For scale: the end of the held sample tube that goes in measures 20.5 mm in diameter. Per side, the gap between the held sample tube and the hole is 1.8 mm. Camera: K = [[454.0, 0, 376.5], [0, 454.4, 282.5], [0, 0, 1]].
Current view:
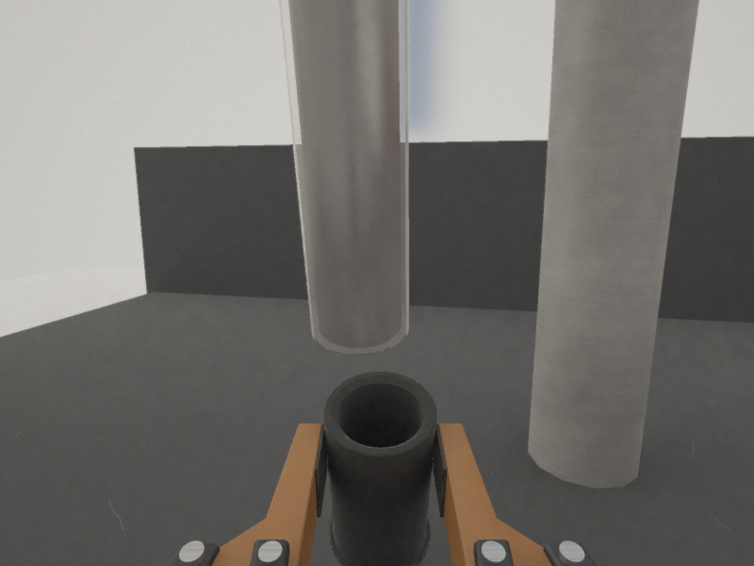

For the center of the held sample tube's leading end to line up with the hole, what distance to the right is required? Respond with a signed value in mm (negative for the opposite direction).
+4.6
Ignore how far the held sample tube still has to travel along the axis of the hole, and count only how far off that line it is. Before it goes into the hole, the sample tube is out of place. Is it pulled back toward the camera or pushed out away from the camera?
Pulled back
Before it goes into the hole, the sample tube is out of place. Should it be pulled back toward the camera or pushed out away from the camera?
Pushed out
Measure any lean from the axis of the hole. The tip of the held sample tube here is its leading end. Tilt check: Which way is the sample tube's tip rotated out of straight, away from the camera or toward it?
The tip is rotated 7° toward the camera.
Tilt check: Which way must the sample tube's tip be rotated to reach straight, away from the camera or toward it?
The tip must be rotated 7° away from the camera.
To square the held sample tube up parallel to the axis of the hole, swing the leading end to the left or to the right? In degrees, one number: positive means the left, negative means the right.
+2
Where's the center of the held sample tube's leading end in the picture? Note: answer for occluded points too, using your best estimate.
(360, 331)
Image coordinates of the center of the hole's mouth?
(380, 408)
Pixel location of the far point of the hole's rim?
(379, 379)
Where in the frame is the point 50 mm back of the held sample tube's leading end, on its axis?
(347, 72)
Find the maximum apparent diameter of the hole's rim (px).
86 px
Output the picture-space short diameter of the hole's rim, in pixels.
64 px
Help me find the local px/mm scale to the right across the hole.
3.6
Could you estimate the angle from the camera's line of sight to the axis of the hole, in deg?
44 degrees
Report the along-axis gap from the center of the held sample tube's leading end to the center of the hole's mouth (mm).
36.8 mm
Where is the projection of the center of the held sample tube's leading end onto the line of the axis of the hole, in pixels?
(380, 296)
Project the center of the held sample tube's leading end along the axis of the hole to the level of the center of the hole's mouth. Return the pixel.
(363, 449)
